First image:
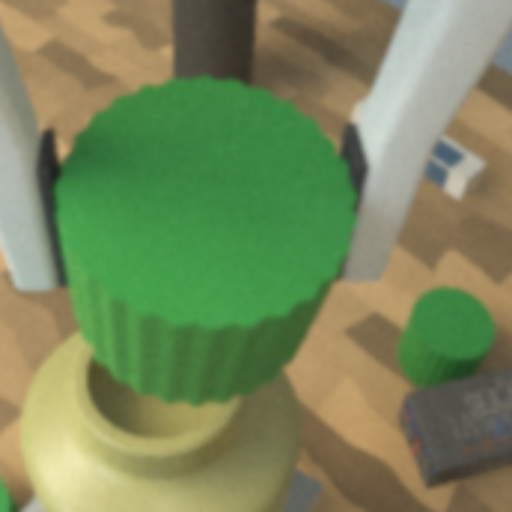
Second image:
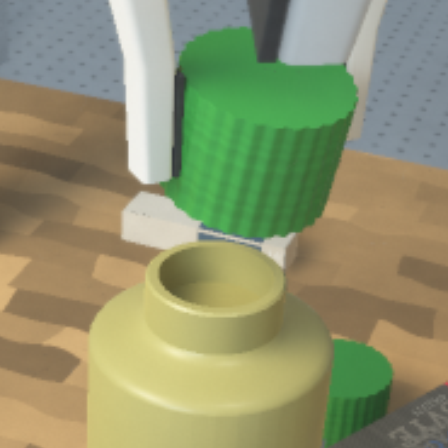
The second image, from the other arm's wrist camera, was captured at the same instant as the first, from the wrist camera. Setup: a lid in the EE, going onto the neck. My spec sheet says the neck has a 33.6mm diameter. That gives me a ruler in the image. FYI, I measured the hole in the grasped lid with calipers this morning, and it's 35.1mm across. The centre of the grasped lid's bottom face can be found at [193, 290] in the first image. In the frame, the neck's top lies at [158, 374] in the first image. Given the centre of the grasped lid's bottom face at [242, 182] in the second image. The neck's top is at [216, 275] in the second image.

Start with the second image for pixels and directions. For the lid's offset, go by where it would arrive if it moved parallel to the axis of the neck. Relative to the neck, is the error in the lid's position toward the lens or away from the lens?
Away from the lens
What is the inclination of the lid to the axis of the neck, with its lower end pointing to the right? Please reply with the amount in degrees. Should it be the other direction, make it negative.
-8
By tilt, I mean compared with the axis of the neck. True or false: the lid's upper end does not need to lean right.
true
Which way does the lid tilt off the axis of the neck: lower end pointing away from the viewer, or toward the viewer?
away
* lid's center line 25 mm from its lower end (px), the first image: [205, 208]
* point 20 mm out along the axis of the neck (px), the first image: [154, 310]
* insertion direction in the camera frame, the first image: [0.00, 0.57, 0.82]
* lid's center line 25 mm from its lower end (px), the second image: [265, 92]
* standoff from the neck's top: 22.5 mm
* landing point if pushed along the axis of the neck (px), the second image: [236, 265]
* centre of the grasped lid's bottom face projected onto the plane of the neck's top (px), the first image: [192, 363]
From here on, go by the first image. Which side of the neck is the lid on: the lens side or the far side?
the far side
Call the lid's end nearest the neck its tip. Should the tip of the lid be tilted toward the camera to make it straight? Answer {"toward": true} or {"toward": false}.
{"toward": true}
